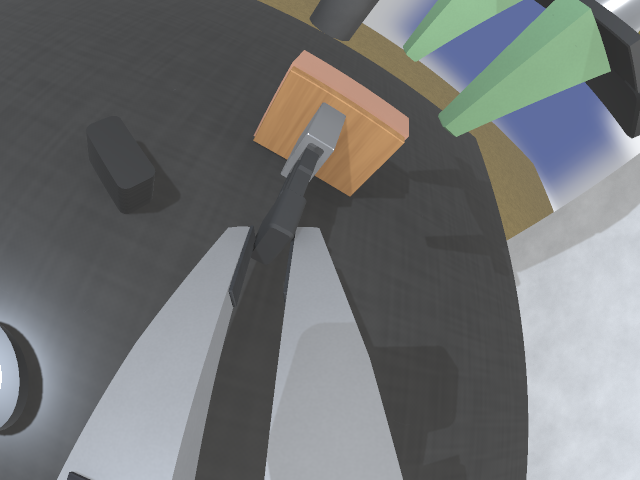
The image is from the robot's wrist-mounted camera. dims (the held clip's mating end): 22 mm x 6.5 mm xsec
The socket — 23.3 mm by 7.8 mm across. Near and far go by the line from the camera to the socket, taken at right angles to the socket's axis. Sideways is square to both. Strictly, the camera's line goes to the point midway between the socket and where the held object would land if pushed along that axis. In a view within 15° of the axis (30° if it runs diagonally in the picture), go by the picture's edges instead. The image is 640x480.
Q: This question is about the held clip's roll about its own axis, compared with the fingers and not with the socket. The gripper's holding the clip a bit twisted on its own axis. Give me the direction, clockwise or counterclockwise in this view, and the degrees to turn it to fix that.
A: Counterclockwise, 30°
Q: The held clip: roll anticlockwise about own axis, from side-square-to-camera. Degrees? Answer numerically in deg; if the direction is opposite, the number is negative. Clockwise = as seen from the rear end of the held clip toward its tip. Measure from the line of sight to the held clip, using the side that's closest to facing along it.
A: -9
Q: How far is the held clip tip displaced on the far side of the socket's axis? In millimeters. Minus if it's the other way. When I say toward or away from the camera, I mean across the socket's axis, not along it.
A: 0.0
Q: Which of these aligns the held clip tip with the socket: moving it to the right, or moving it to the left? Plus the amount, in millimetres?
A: right, 0.6 mm
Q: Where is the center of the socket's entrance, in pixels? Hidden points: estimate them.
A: [305, 162]
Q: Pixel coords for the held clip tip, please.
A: [302, 165]
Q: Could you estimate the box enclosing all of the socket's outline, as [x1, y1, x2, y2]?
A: [287, 141, 325, 181]
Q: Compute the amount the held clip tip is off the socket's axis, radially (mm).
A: 0.6 mm
